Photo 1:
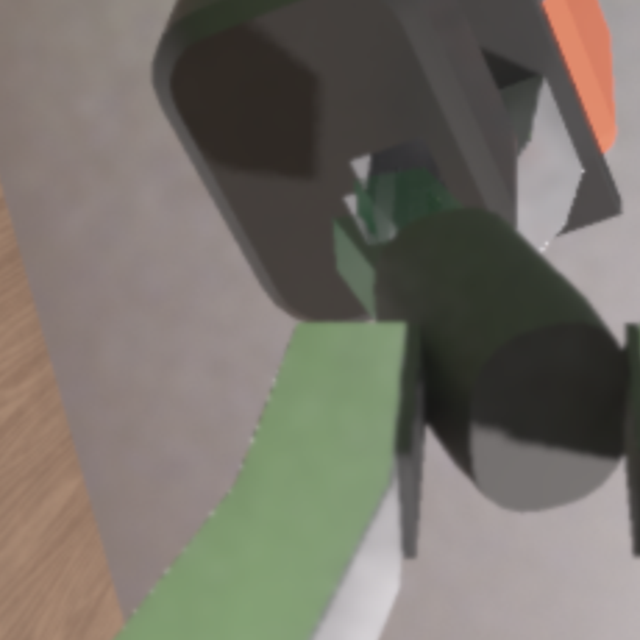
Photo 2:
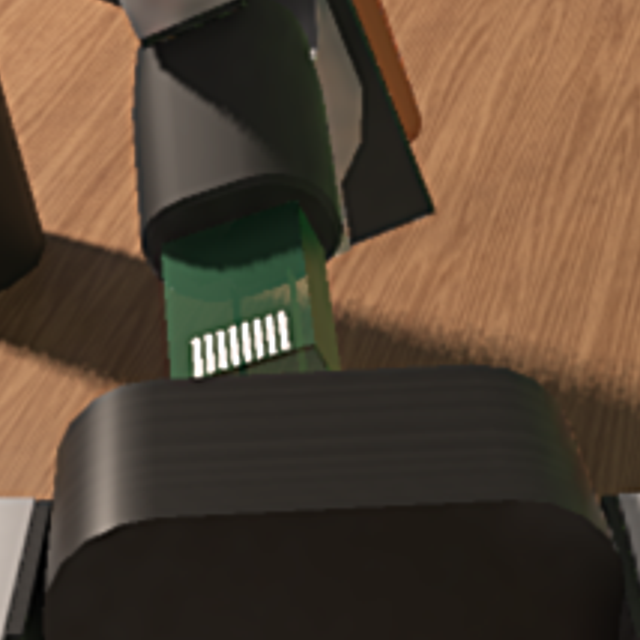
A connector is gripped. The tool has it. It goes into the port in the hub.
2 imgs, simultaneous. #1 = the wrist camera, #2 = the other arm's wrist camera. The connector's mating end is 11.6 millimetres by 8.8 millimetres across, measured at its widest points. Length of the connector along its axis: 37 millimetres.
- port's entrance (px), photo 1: (412, 202)
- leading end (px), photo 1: (393, 232)
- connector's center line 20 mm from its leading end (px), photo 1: (470, 323)
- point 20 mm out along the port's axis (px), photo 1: (400, 316)
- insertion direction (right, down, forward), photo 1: [0.02, -0.55, 0.83]
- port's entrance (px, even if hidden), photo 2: (224, 465)
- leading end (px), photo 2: (258, 391)
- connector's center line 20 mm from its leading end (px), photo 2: (238, 199)
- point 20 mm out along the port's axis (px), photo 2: (215, 333)
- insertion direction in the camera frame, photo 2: [0.05, 0.54, -0.84]
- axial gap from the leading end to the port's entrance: 10.4 mm
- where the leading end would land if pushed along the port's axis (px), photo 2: (266, 463)
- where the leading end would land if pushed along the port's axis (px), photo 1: (399, 177)
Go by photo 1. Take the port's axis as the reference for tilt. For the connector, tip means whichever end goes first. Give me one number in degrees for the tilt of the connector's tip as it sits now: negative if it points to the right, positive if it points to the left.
+20.4°
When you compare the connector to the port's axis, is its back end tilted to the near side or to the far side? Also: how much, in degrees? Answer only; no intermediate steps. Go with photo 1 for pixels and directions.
10.1 degrees to the near side
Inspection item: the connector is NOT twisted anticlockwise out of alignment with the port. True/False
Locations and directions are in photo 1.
True
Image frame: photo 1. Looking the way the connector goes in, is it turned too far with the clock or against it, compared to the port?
With it
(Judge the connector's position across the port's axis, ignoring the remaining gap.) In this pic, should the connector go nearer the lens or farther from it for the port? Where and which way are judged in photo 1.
Farther
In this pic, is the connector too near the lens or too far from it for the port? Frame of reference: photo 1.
Too near
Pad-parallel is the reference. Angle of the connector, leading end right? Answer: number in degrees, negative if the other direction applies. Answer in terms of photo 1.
-21.6
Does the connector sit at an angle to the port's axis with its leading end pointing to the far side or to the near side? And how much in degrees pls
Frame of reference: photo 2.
22.7 degrees to the far side
